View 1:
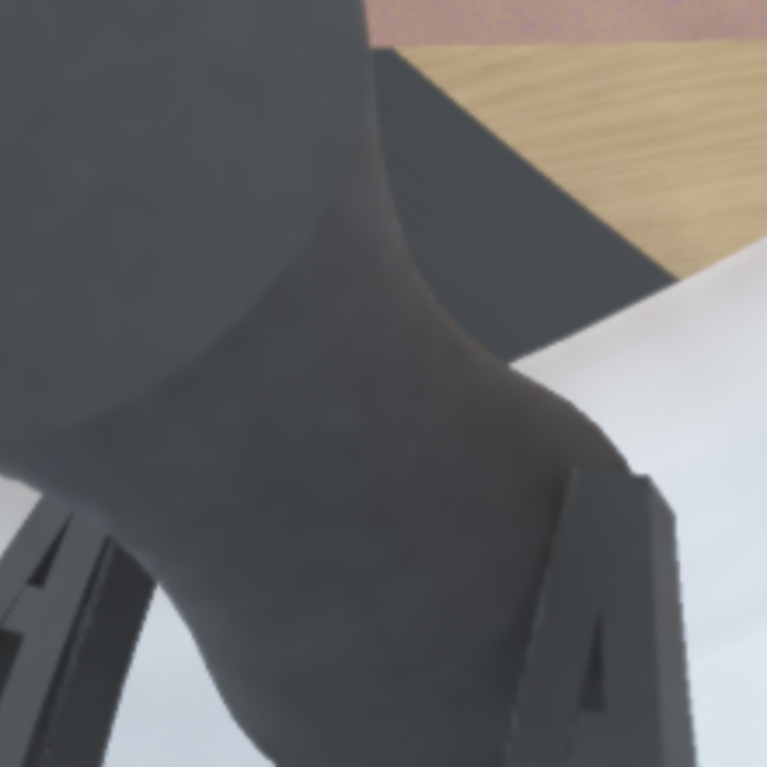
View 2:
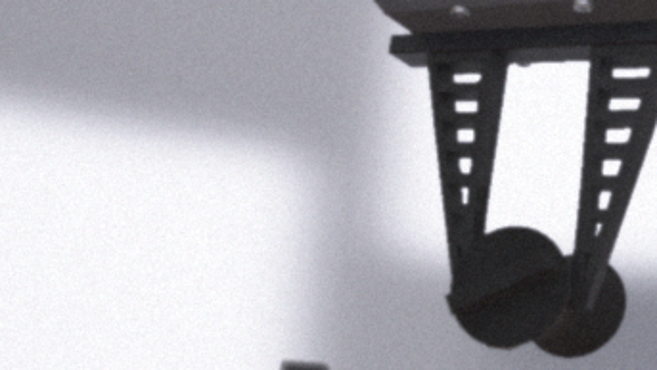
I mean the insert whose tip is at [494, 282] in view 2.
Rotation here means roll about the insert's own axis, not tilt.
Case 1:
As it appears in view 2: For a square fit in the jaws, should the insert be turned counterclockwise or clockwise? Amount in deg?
clockwise, 28°
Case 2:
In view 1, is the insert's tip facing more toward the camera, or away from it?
away
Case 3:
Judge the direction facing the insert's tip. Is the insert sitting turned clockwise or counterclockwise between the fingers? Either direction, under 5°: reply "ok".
counterclockwise
